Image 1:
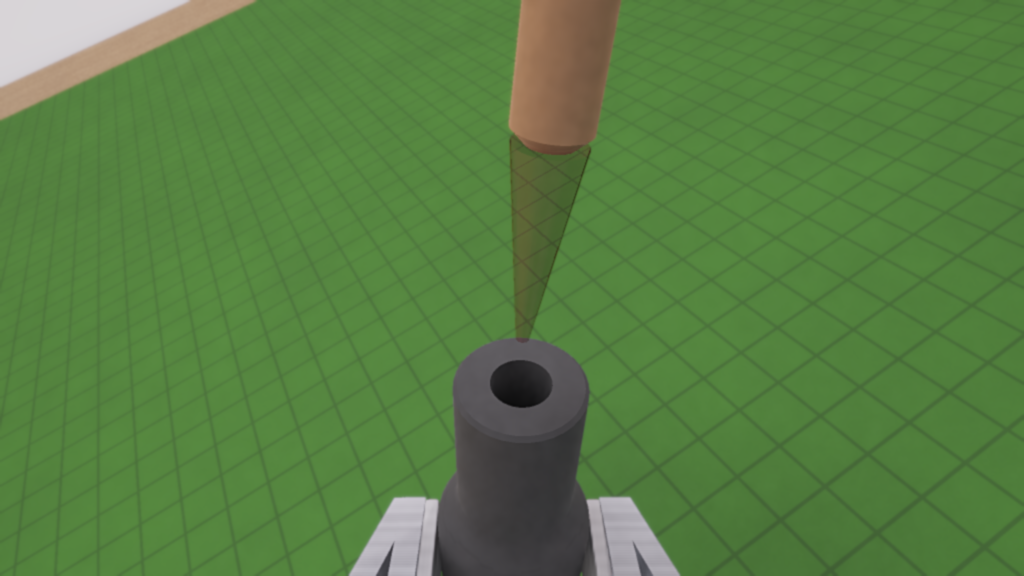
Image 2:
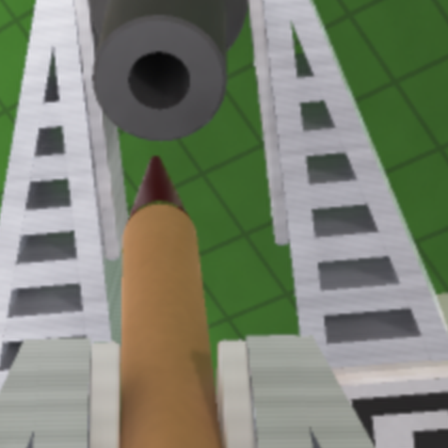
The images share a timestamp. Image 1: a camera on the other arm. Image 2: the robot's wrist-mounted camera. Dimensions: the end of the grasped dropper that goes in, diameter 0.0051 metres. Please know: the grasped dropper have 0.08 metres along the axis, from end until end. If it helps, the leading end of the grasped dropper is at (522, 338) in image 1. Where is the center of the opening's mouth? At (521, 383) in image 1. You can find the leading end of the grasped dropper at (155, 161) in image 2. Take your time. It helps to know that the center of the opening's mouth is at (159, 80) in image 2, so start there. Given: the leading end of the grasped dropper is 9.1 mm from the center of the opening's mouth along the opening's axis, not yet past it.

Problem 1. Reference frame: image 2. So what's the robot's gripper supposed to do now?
Swing the grasped dropper's back end 3° left and 7° away from the camera, pivoting on its tip. Shift the grasped dropper 4 mm towards the camera. Then push it straight in.
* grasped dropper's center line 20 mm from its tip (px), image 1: (560, 71)
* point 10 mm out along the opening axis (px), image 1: (526, 299)
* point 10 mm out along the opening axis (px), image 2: (154, 127)
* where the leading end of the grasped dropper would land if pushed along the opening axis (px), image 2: (160, 116)
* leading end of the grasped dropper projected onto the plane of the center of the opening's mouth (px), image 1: (518, 414)
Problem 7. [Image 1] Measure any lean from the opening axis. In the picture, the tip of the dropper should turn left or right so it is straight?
right
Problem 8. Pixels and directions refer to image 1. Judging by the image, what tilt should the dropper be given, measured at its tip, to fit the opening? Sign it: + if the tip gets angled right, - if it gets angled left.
4°
